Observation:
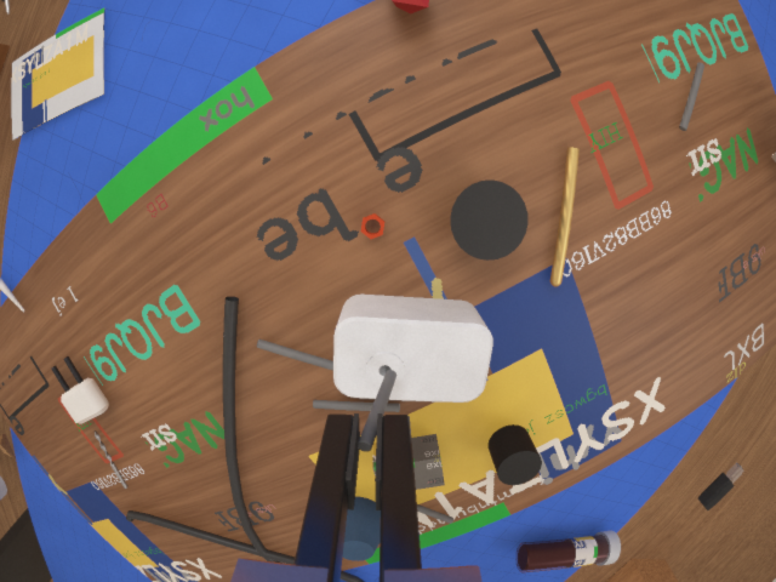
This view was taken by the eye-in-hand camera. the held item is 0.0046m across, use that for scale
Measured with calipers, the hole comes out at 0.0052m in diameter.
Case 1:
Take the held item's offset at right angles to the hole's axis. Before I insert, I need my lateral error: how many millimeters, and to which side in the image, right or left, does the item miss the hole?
2.4 mm, right
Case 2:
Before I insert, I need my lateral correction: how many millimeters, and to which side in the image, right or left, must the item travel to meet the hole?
2.4 mm, left
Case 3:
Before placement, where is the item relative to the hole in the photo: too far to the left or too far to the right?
It's too far to the right.
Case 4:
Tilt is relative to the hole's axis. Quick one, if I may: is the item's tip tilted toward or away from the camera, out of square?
Toward
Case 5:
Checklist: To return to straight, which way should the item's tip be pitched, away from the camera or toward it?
The tip should be pitched 2° away from the camera.
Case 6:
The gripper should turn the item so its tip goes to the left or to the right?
So the tip goes to the left.
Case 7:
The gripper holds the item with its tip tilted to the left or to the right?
The tip is tilted to the right.
